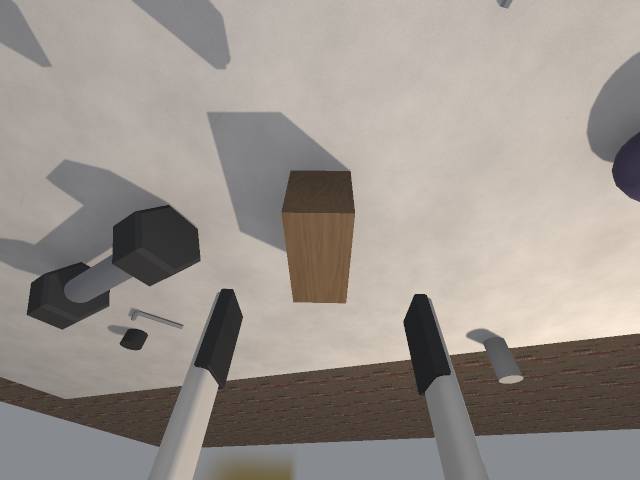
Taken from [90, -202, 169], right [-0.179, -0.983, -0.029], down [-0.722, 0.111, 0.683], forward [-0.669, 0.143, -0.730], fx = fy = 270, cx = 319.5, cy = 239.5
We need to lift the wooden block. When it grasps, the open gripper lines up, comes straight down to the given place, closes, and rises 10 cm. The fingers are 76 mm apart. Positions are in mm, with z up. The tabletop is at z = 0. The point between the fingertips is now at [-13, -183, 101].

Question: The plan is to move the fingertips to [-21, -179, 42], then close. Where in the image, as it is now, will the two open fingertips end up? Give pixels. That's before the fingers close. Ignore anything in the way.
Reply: [260, 231] and [380, 234]

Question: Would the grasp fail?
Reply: No.
